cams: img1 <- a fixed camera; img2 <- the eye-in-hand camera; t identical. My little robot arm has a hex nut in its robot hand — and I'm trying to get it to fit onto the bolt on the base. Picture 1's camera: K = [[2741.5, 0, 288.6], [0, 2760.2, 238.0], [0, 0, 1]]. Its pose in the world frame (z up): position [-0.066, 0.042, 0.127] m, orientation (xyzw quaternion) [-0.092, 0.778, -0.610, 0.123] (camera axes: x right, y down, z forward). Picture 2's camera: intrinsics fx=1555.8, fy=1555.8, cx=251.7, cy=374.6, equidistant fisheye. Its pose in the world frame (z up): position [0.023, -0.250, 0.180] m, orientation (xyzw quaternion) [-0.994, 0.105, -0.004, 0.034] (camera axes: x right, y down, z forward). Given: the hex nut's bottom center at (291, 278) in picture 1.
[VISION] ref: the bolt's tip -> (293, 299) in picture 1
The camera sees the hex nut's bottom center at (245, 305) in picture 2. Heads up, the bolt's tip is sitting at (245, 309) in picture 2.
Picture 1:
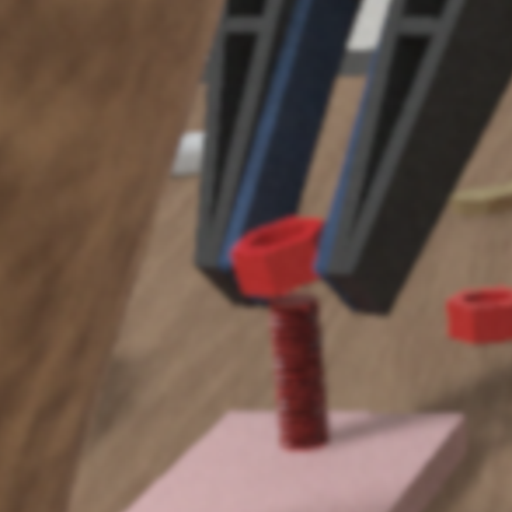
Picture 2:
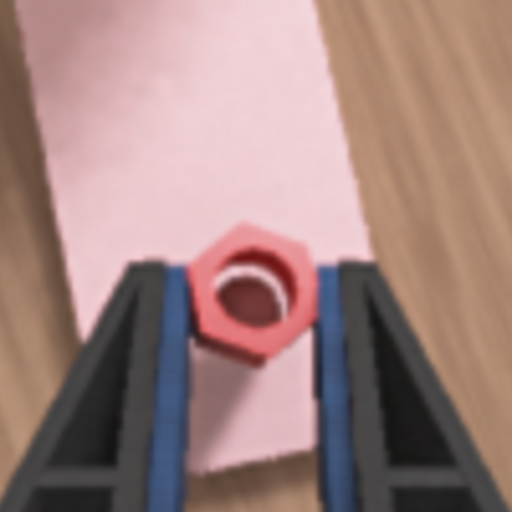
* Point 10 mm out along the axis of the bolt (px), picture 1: (286, 209)
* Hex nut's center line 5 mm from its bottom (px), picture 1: (278, 236)
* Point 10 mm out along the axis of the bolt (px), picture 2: (245, 294)
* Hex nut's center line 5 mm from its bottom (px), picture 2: (256, 288)
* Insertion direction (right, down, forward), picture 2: [0.00, 0.07, 1.00]
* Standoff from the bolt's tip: 2.3 mm
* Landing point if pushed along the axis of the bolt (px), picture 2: (245, 308)
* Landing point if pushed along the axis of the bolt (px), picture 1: (293, 299)
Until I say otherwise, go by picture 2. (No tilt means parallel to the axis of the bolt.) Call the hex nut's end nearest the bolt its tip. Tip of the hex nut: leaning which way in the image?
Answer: Left
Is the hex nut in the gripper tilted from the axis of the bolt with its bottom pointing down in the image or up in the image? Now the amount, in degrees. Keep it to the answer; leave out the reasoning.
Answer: Down, 8.9 deg
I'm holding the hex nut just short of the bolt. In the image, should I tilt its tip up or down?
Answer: Up
